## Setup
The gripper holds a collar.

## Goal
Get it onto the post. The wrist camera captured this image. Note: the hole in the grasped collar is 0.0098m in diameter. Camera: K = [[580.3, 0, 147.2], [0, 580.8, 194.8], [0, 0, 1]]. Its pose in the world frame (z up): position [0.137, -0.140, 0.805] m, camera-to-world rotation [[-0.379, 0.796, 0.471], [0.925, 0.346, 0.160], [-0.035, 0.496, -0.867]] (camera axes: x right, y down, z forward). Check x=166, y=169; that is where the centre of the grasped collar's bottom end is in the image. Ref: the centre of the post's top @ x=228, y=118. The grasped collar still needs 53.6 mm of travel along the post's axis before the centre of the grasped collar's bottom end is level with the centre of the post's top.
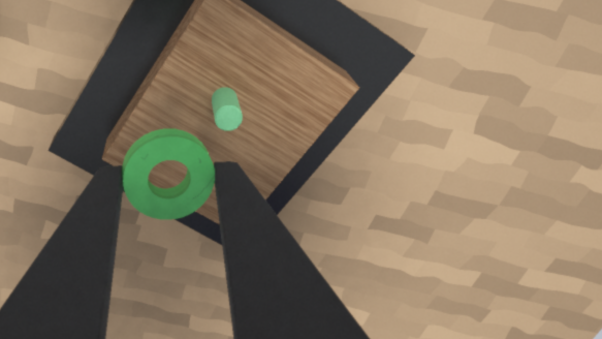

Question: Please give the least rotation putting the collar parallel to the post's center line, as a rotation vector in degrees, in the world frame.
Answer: [6, 4, 0]
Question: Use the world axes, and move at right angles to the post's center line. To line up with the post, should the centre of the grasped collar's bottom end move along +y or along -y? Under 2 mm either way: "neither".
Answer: +y
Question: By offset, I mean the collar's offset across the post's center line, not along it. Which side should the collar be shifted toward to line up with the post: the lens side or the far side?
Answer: the far side
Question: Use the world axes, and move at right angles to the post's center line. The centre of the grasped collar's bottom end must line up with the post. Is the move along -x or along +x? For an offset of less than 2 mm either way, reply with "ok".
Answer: ok
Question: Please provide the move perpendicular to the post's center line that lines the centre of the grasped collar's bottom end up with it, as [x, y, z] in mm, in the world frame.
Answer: [0.8, 21.5, 0.0]
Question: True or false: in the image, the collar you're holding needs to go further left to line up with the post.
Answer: False
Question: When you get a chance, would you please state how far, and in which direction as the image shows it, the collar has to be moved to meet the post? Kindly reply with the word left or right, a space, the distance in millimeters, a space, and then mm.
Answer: right 18 mm
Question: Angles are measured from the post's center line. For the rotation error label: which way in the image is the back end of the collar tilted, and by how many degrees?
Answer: Right, 7.3°
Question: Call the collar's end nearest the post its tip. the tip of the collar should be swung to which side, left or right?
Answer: right
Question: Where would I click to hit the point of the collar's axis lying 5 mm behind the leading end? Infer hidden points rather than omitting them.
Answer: x=169, y=179
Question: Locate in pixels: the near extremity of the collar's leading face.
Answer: x=160, y=128
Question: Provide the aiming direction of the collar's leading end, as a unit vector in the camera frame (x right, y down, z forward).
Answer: [-0.09, -0.47, 0.88]
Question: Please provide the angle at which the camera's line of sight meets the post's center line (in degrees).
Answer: 22.9°
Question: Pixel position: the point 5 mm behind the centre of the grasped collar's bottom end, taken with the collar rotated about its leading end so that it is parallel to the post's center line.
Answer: x=166, y=180
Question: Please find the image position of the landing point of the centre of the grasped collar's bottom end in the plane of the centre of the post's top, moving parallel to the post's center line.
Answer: x=167, y=91
